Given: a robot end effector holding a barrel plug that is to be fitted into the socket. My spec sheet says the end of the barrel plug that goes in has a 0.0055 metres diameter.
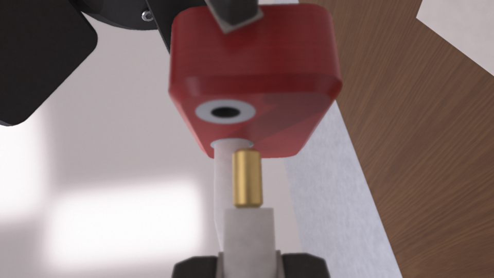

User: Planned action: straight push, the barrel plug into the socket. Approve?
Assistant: No. Swing the barrel plug's tail end 2 degrees closer to the camera, pivoting on its tip. Shift the barrel plug 3.9 mm left and 3.2 mm closer to the camera. Then guide it straight in.

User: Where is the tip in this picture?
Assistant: (246, 150)

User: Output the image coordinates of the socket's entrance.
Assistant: (225, 112)

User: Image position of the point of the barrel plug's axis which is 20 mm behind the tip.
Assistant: (249, 262)

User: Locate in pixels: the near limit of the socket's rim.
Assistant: (225, 106)

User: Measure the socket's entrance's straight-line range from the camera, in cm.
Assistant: 5.4 cm

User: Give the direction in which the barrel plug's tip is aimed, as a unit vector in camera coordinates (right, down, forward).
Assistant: [-0.03, -0.96, 0.27]

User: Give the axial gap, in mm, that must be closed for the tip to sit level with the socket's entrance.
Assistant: 6.5 mm

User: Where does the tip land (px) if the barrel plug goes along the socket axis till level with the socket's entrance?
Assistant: (245, 118)

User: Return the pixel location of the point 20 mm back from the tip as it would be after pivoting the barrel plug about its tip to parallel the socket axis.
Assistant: (250, 262)
